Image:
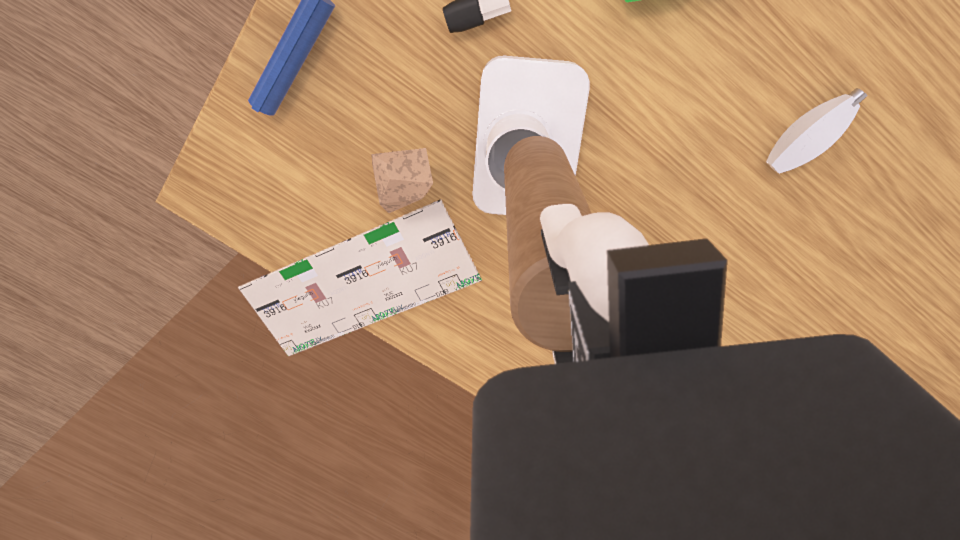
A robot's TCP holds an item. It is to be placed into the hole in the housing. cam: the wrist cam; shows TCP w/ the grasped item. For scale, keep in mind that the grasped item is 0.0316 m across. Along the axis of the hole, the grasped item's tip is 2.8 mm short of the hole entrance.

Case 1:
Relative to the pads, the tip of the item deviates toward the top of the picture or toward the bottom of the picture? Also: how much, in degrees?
0 deg
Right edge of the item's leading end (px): [563, 161]
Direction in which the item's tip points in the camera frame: [0.03, -0.44, 0.90]
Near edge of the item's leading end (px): [531, 139]
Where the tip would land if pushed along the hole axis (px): [535, 165]
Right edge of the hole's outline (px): [552, 155]
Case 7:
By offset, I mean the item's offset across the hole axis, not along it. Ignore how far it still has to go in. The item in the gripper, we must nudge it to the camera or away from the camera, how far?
To the camera, 3 mm.
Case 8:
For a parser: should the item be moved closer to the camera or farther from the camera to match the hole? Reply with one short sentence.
It should be moved closer to the camera.
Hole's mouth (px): [520, 161]
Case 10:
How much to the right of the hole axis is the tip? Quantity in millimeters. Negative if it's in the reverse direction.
7
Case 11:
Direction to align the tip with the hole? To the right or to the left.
Left
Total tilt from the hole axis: 0 deg
